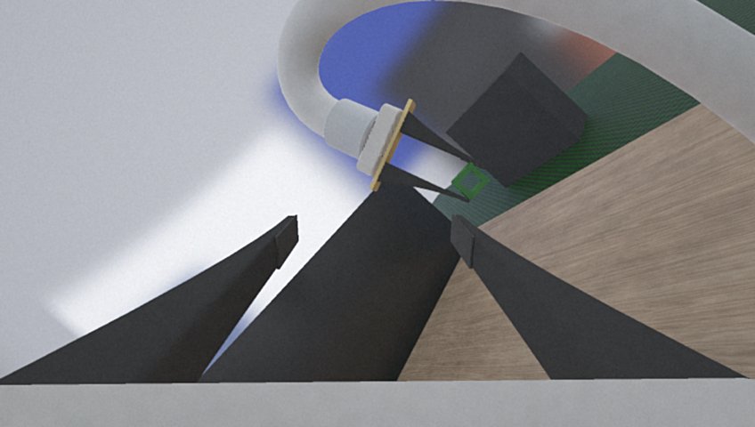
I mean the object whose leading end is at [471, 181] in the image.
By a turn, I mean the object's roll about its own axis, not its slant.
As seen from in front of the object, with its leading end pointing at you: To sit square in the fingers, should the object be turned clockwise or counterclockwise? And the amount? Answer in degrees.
17.6 degrees counterclockwise
